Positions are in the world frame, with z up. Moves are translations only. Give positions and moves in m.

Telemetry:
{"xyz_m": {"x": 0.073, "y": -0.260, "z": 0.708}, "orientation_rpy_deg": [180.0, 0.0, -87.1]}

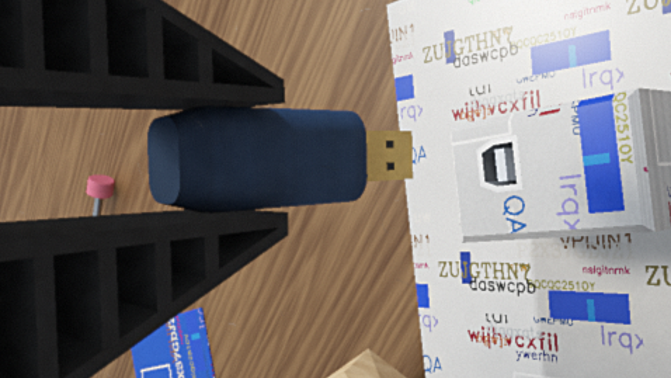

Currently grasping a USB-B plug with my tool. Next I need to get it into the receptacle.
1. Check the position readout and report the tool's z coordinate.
0.708 m
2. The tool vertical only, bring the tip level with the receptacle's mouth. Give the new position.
{"x": 0.073, "y": -0.260, "z": 0.677}
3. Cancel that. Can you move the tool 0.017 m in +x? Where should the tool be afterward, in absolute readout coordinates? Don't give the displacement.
{"x": 0.090, "y": -0.260, "z": 0.708}
